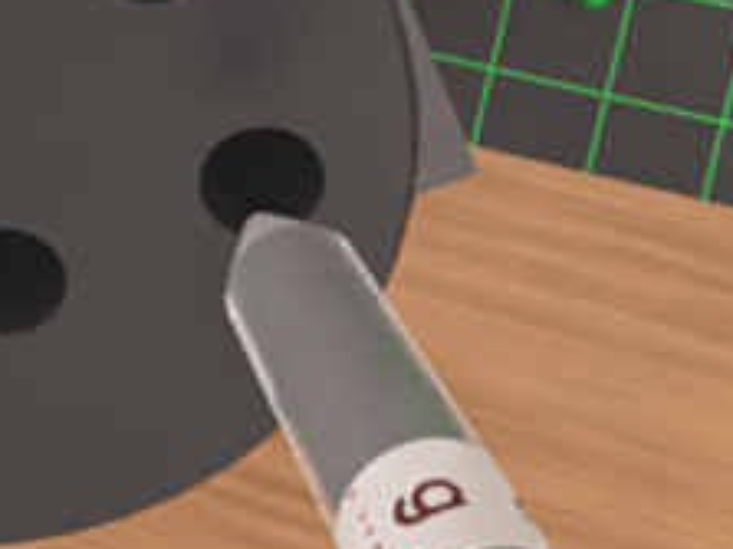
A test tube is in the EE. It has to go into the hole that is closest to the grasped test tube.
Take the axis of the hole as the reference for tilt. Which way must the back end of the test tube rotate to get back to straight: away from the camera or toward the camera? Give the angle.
Away from the camera, 2°
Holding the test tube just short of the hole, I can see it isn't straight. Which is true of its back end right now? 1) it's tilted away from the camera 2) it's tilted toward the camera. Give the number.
2
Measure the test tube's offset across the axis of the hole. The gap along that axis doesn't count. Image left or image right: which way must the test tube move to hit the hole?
Image right
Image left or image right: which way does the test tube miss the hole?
Image left
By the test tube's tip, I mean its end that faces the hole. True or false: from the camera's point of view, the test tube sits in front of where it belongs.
True
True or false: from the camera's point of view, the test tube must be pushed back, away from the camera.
True
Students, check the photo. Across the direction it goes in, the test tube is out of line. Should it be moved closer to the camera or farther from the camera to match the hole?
Farther
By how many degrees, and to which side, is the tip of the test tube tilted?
10° to the left
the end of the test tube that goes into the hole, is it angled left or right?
left
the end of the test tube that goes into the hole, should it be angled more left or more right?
right
